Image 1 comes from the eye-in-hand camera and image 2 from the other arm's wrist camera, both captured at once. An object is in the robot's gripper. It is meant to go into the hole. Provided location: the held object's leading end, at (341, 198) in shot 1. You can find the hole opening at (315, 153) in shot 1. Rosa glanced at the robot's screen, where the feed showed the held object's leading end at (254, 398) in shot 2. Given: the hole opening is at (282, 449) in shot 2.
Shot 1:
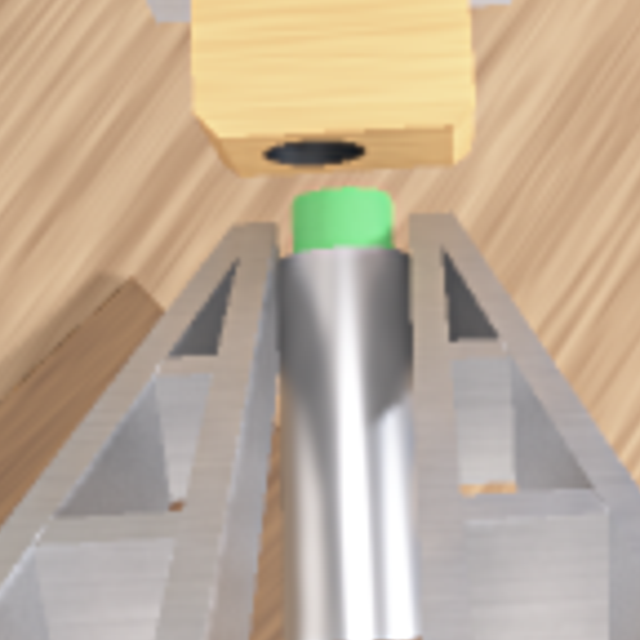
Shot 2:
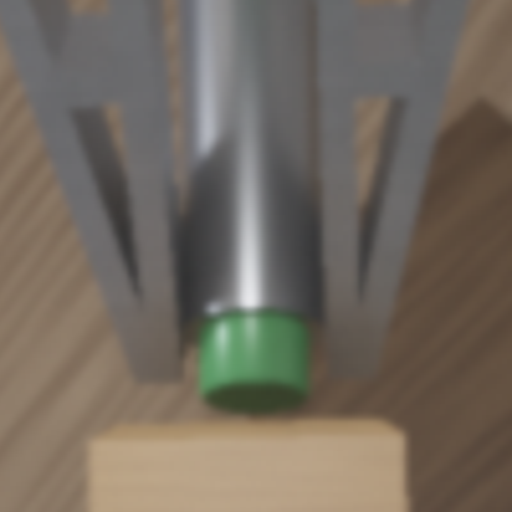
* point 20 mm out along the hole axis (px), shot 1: (322, 350)
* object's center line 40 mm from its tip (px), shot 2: (251, 9)
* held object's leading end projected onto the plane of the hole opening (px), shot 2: (255, 449)
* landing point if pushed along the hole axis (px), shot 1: (339, 151)
